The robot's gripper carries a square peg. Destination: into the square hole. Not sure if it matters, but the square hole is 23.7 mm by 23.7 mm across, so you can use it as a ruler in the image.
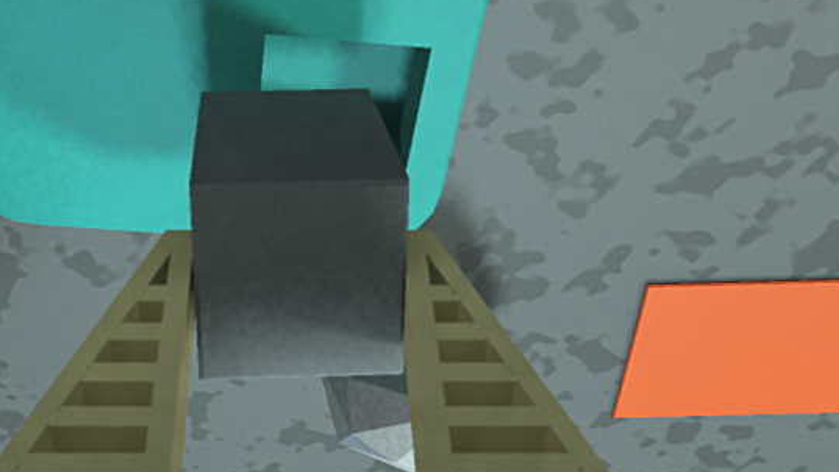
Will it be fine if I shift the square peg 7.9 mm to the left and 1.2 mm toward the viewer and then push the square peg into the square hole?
No. That move goes the wrong way. Swing the square peg's back end 3° to the left and 21° away from the viewer, pivoting on its tip. Roll it 5° clockwise, as seen from its back end. Shift the square peg 7.9 mm to the right and 1.2 mm toward the viewer. Then guide it straight in.
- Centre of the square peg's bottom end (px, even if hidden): (285, 169)
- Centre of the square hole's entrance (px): (339, 109)
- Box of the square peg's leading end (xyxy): [205, 91, 363, 242]
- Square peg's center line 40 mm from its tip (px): (300, 280)
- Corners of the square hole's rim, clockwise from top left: (265, 34), (431, 47), (404, 177), (254, 166)
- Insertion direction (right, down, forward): [0.00, -0.71, 0.71]
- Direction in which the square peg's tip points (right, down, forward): [-0.05, -0.40, 0.91]
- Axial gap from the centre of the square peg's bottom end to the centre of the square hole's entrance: 12.3 mm
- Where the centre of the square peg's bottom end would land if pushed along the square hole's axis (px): (286, 117)
